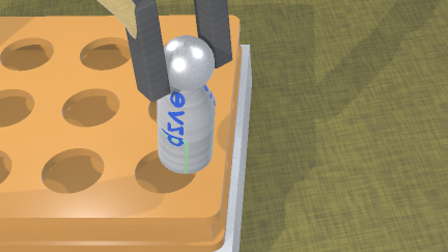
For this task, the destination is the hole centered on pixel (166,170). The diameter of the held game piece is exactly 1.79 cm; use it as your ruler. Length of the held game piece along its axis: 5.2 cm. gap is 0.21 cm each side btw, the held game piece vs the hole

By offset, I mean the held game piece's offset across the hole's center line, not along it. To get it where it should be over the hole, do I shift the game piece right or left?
left
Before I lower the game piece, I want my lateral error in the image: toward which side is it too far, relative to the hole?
The right.
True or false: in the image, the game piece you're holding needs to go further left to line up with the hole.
True
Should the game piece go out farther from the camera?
Yes
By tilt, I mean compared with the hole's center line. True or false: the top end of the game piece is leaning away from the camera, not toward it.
False
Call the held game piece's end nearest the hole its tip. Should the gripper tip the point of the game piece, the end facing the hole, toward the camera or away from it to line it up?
Toward the camera
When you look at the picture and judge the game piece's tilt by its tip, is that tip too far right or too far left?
The tip is too far left.
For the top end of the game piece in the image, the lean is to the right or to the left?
right
